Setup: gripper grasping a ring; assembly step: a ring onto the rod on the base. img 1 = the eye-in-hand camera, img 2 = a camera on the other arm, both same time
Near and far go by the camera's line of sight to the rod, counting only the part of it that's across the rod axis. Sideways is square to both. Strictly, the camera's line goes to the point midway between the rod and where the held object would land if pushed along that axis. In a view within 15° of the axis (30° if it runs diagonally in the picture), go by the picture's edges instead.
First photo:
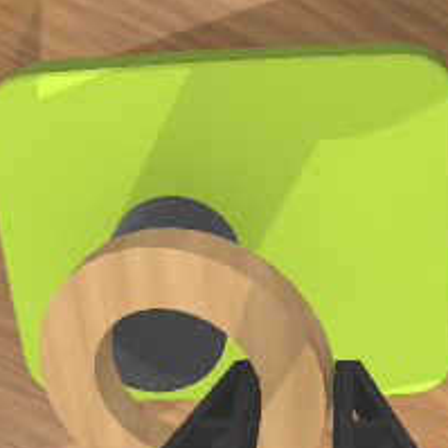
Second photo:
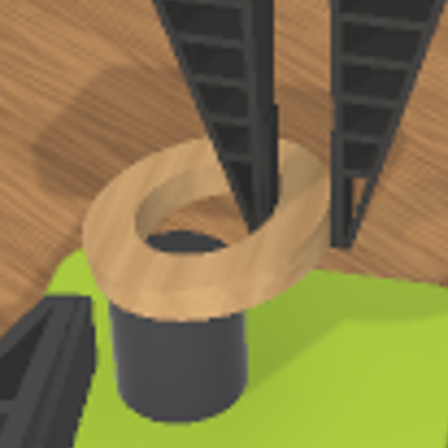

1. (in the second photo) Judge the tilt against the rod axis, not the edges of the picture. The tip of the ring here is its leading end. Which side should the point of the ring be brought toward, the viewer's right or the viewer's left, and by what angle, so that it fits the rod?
The viewer's left, 10.2°
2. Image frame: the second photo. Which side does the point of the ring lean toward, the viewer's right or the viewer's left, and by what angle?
The viewer's right, 10.2°
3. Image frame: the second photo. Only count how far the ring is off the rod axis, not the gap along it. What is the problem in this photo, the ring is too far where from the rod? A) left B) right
B
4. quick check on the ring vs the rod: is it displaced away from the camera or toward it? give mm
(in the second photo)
toward the camera, 3.0 mm
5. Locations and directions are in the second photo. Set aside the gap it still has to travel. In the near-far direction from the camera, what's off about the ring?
It's too near the camera.
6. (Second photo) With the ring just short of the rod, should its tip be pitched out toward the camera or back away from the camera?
Back away from the camera
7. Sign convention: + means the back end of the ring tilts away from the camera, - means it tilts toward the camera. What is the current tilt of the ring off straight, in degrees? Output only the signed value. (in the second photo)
+2.5
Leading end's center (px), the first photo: (190, 362)
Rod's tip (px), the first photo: (150, 327)
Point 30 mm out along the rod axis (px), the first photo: (112, 432)
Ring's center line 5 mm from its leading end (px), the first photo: (180, 379)
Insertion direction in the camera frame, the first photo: [0.00, -0.45, 0.89]
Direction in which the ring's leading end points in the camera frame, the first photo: [0.18, -0.46, 0.87]
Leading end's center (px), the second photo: (214, 238)
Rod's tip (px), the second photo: (175, 274)
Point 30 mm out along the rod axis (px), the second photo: (165, 144)
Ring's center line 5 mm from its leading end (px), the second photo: (208, 216)
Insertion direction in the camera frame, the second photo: [-0.03, 0.79, 0.61]
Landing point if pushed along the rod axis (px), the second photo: (217, 281)
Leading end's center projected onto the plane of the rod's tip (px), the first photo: (199, 329)
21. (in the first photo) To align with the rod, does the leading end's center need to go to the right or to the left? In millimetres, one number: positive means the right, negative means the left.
-7.8
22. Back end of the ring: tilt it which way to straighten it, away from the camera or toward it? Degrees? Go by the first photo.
Toward the camera, 4.6°
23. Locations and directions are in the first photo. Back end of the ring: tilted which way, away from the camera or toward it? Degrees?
Away from the camera, 4.6°
